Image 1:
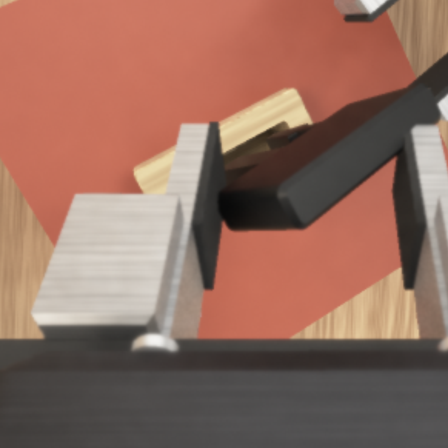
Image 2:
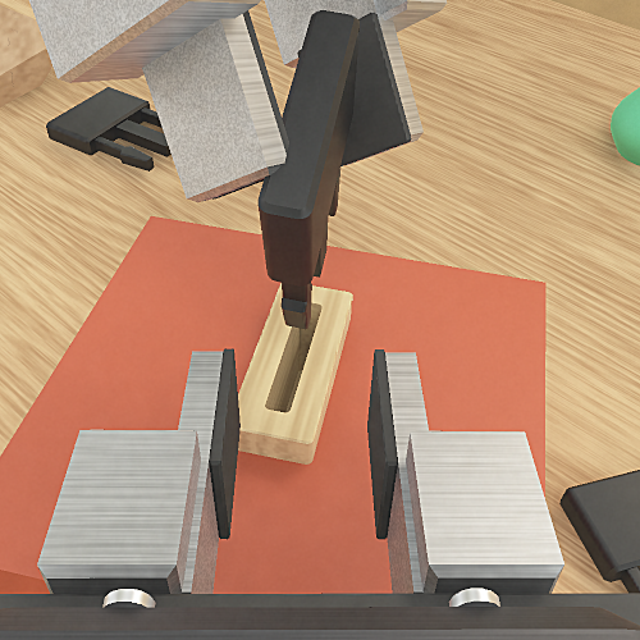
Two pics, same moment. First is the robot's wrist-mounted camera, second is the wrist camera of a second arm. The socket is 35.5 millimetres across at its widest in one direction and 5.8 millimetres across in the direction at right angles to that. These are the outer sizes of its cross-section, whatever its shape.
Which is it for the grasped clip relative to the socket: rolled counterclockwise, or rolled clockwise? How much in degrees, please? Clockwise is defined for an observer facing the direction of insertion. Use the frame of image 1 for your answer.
1° counterclockwise
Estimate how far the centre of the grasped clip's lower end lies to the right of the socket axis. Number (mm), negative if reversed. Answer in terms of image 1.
-5.0
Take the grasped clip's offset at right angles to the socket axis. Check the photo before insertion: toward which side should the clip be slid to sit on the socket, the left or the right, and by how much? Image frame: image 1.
The right, 5.0 mm
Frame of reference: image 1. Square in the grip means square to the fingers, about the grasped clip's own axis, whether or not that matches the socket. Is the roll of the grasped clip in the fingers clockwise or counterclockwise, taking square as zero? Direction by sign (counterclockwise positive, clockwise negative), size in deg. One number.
34
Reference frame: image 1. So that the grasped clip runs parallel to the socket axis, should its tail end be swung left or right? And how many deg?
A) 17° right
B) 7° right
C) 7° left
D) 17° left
D
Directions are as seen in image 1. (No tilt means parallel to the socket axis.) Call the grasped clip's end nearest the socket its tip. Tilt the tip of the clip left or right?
Right
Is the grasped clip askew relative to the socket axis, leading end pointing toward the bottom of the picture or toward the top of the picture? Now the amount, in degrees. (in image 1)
12° down
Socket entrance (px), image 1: (233,159)
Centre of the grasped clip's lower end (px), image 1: (231,174)
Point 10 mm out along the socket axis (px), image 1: (240,164)
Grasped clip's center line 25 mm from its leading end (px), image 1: (289,163)
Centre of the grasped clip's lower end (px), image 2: (312,262)
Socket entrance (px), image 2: (295,353)
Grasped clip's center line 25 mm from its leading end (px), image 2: (312,197)
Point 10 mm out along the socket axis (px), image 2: (296,323)
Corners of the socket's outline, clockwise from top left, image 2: (300,300), (323,304), (289,413), (263,408)
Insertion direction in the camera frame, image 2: [-0.04, 0.68, 0.74]
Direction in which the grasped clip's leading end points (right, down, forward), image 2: [-0.01, 0.36, 0.93]
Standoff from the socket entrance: 25.1 mm
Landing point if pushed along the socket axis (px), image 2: (309,341)
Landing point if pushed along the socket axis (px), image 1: (214,160)
